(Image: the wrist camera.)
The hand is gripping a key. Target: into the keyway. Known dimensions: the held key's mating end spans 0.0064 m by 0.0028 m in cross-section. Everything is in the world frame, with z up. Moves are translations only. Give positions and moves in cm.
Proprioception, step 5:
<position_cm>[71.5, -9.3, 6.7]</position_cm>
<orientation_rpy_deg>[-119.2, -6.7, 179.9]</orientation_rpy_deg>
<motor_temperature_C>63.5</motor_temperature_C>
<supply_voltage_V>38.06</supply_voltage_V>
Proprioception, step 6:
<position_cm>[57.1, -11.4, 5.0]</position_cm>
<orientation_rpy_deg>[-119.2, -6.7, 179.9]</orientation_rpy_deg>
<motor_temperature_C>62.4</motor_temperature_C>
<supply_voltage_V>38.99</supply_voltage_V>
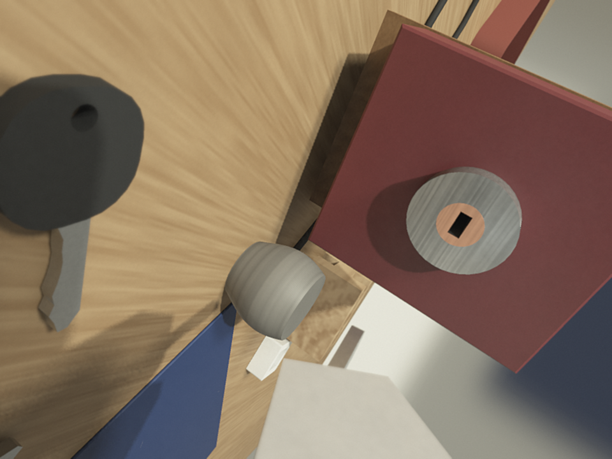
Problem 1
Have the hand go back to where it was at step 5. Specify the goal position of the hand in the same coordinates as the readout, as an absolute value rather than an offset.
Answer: [71.5, -9.3, 6.7]
